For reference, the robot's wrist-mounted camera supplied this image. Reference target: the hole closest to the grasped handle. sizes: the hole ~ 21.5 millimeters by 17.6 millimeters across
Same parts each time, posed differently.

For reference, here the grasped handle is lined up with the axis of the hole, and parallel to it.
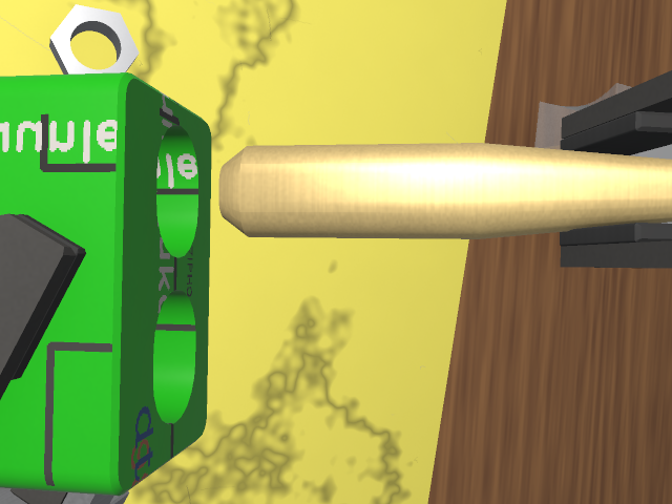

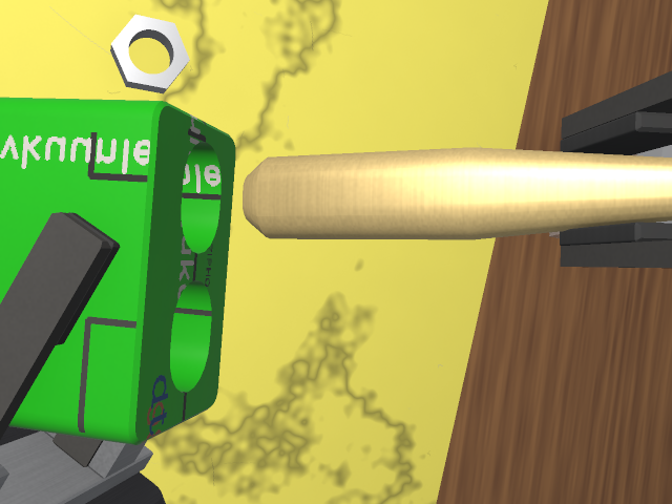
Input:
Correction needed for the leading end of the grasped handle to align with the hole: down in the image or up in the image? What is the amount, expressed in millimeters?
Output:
Down, 0.4 mm
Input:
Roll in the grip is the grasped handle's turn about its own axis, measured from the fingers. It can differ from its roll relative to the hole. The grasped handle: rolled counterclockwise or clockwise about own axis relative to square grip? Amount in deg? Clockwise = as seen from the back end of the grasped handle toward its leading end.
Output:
Clockwise, 0.4°
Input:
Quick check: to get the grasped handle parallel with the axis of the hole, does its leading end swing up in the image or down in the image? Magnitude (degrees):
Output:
Up, 3.9°
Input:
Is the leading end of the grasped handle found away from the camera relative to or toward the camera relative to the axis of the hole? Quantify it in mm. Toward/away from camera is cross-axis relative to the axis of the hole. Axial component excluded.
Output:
Toward, 5.4 mm
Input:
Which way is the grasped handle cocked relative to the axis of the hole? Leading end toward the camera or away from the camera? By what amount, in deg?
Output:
Away, 9.1°
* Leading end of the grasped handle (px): (251, 198)
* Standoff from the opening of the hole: 12.0 mm
